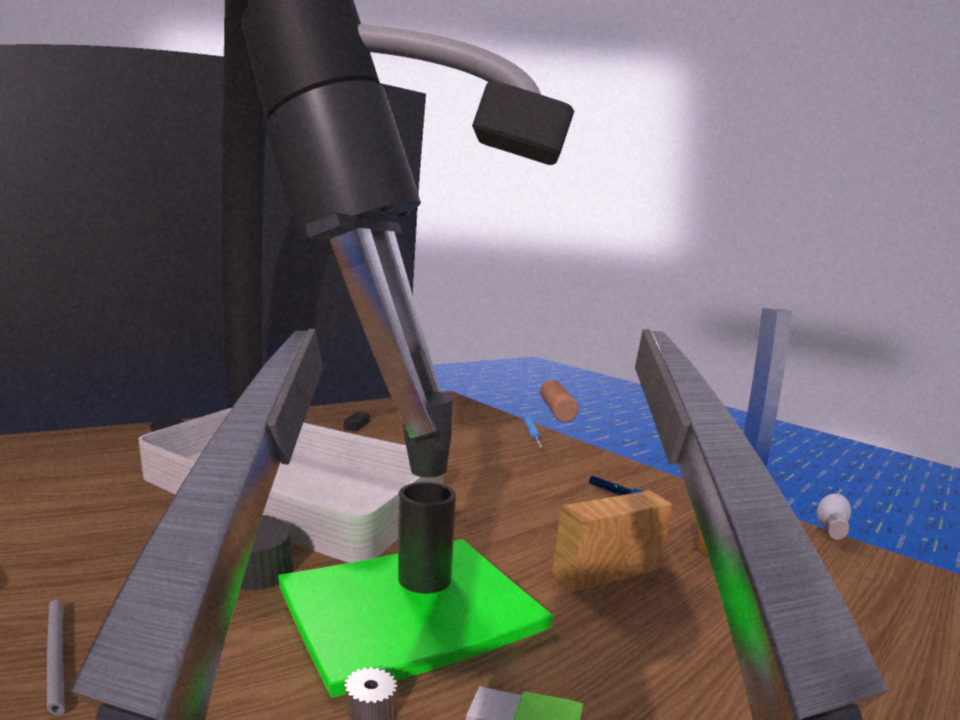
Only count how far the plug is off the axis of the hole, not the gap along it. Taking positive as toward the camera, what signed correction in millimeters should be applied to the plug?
+2.4 mm
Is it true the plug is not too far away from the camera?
No
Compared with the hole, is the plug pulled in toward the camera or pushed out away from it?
Pushed out
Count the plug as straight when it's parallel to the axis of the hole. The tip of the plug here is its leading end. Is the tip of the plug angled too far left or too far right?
Too far right
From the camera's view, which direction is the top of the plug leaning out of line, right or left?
Left
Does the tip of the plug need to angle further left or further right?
Further left
